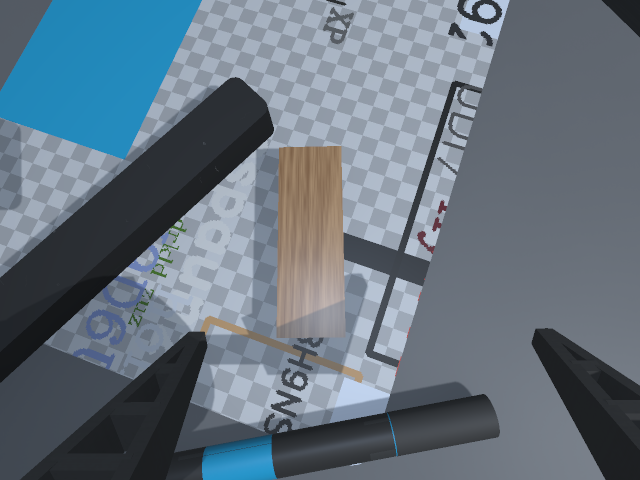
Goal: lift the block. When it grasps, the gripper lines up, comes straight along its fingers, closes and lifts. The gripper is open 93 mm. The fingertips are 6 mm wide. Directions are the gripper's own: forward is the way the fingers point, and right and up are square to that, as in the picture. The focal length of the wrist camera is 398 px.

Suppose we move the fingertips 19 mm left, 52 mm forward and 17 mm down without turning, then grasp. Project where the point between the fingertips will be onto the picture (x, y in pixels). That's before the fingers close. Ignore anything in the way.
[311, 285]

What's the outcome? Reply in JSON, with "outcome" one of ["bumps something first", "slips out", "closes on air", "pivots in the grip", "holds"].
{"outcome": "holds"}
